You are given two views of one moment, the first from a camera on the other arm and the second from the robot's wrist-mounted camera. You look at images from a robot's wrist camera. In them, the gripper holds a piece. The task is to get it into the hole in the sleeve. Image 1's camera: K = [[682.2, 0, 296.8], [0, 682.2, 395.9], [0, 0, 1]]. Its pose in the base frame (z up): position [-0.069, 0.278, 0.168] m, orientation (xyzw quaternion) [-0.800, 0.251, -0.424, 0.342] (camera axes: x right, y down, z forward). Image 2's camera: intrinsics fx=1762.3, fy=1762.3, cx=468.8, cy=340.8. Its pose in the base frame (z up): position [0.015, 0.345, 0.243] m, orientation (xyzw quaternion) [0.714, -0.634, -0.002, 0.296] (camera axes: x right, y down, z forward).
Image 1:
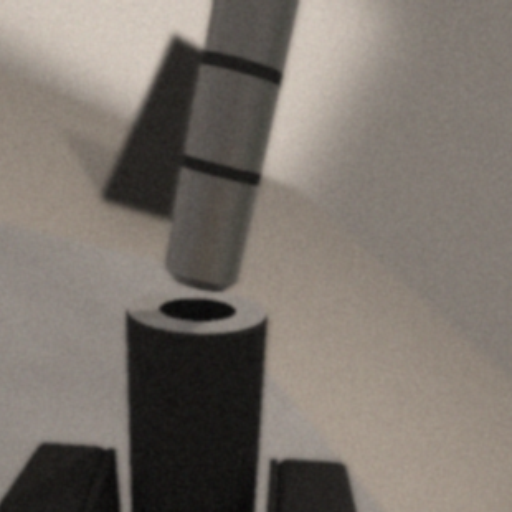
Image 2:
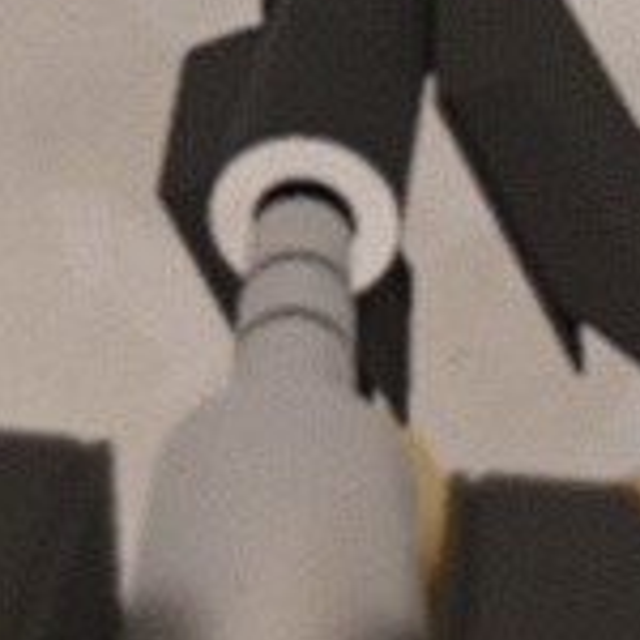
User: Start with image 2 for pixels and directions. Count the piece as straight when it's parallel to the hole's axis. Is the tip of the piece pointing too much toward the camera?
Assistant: No
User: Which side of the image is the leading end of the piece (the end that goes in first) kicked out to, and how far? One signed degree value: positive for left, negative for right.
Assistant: 4°
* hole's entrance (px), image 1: (197, 309)
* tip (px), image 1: (199, 284)
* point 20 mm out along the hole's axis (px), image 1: (203, 50)
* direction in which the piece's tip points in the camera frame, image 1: [-0.24, 0.92, 0.32]
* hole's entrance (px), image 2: (304, 222)
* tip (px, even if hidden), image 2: (301, 241)
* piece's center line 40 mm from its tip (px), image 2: (276, 620)
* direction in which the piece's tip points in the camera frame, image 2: [-0.06, -0.44, 0.90]
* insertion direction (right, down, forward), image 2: [0.05, -0.57, 0.82]
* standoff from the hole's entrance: 2 mm
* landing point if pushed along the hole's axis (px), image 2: (305, 222)
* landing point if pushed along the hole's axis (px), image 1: (198, 309)
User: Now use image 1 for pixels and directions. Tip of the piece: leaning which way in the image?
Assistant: Left
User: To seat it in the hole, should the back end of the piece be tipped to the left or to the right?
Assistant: left
